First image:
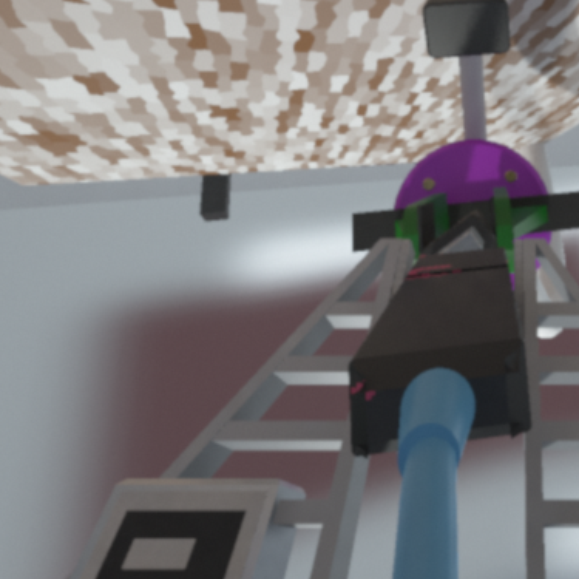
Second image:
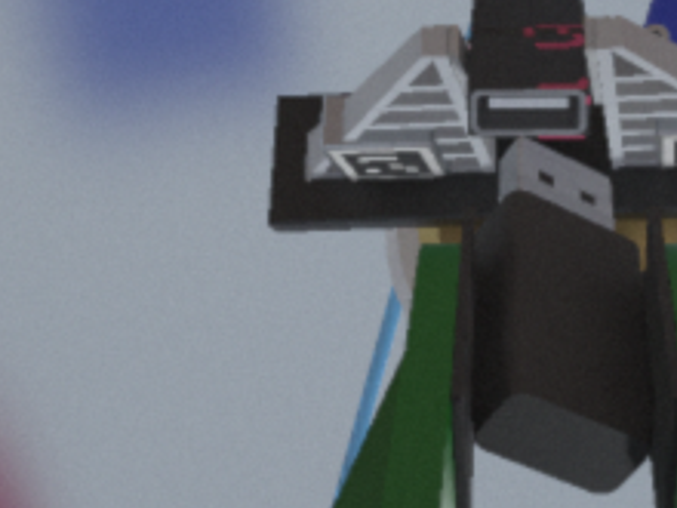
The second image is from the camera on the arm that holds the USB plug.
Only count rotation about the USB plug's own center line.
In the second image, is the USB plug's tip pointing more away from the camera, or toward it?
away
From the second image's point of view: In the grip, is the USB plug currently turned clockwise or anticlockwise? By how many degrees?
clockwise, 31 deg
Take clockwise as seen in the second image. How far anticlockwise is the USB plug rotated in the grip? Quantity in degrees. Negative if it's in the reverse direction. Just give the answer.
-31
